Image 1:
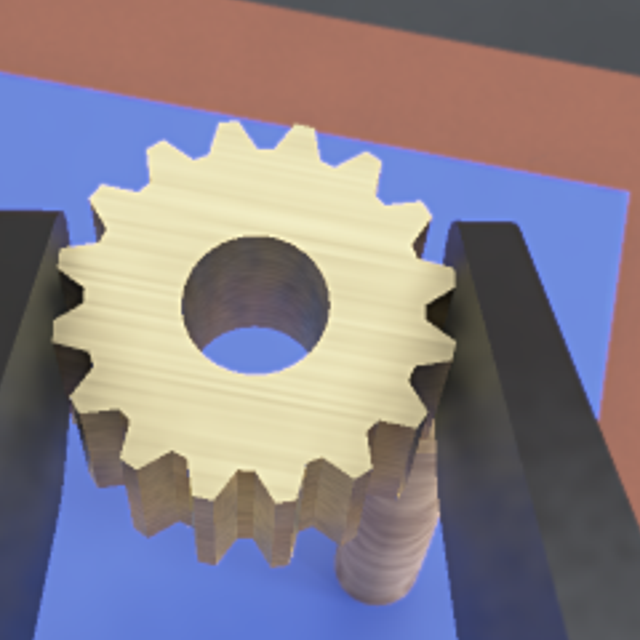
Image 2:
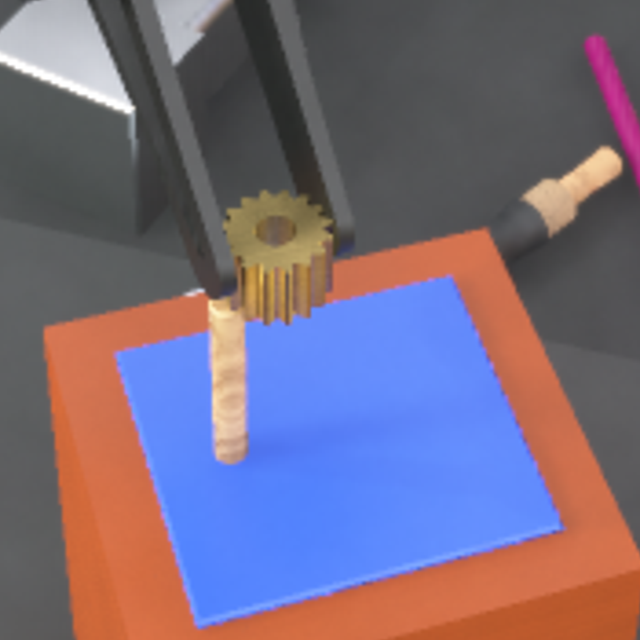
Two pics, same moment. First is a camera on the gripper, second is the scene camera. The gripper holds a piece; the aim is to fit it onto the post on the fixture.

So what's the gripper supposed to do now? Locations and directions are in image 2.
Move the piece 9.0 mm to the left and 3.9 mm nearer to the camera. Then slide it straight on.
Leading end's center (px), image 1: [253, 389]
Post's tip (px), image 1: [424, 395]
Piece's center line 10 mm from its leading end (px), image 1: [255, 330]
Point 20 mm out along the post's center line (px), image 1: [460, 270]
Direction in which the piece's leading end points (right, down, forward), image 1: [-0.09, 0.41, 0.91]
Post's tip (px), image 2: [226, 302]
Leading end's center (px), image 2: [276, 283]
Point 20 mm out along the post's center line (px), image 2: [224, 226]
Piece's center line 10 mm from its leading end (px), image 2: [275, 246]
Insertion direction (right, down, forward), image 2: [-0.07, 0.77, 0.64]
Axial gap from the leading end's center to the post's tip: 0.2 mm
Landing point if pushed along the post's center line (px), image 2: [276, 284]
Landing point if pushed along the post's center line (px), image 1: [253, 390]

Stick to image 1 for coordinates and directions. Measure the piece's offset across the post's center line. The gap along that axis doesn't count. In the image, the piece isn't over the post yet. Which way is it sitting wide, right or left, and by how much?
Left, 9.7 mm

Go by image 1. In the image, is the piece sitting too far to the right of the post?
No
